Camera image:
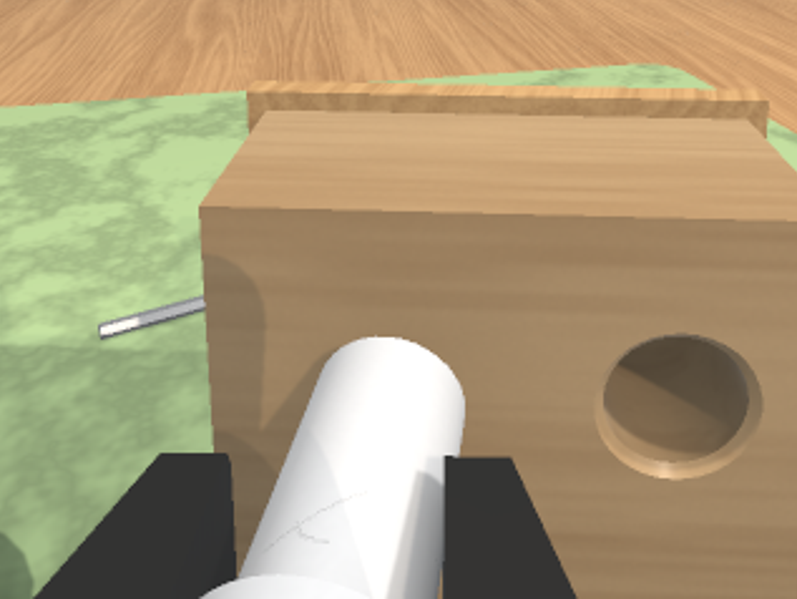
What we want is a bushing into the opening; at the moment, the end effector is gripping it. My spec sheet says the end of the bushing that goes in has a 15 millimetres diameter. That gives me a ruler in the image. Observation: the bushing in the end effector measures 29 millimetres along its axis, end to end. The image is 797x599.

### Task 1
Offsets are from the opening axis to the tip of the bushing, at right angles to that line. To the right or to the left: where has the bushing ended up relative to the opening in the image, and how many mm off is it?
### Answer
To the left, 29.1 mm
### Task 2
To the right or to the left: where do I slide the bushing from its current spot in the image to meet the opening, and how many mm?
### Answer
To the right, 29.1 mm
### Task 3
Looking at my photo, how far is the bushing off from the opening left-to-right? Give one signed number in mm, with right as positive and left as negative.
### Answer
-29.1 mm
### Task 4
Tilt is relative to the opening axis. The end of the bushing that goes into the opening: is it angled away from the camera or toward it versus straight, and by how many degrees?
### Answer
Toward the camera, 2°
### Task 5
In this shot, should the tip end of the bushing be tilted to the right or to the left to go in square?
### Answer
It should be tilted to the left.
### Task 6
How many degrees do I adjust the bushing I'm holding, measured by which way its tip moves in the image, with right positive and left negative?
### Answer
-6°
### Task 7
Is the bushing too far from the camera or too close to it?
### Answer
Too close to the camera, by 7.9 mm.
